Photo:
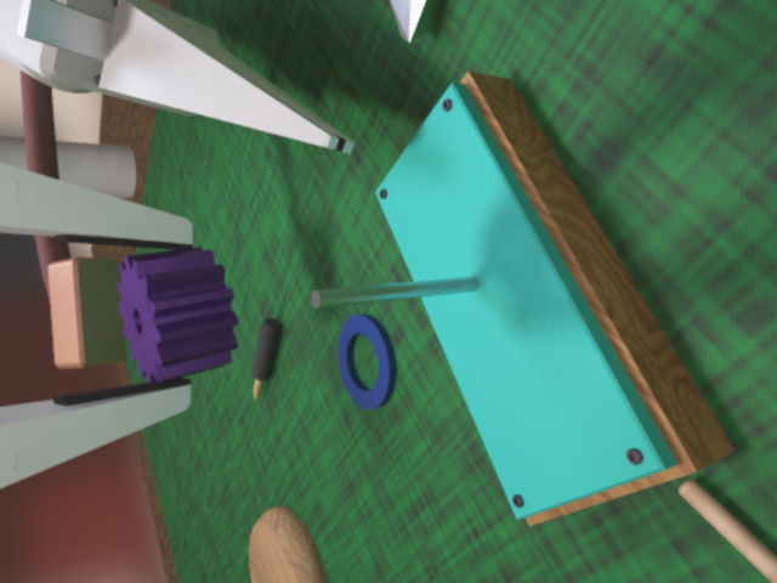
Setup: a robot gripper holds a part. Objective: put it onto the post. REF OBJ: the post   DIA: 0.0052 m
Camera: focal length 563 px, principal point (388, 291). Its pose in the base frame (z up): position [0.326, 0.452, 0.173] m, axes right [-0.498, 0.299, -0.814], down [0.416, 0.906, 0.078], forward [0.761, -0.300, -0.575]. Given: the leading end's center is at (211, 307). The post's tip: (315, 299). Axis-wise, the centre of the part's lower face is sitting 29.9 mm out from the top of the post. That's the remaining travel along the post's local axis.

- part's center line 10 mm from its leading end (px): (169, 315)
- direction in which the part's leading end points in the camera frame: [0.76, -0.17, 0.62]
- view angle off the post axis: 62.3 degrees
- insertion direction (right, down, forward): [0.81, -0.08, 0.58]
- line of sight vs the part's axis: 69.0 degrees
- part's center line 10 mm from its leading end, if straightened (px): (168, 311)
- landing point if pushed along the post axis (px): (319, 296)

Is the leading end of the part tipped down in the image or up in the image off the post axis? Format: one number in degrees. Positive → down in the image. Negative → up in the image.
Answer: -5.4

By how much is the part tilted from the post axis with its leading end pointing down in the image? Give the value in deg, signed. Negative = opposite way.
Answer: -5.4

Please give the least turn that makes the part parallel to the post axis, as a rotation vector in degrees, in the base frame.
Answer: [6, 1, 0]

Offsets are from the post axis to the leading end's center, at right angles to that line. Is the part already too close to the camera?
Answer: Yes

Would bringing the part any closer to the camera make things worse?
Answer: Yes

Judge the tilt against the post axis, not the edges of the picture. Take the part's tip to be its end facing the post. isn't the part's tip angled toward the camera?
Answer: no

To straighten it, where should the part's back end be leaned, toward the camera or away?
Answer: It should be leaned away from the camera.

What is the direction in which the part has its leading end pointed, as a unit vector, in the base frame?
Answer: [0.02, -0.11, -0.99]

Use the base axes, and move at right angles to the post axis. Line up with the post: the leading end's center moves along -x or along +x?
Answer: +x
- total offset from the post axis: 3 mm
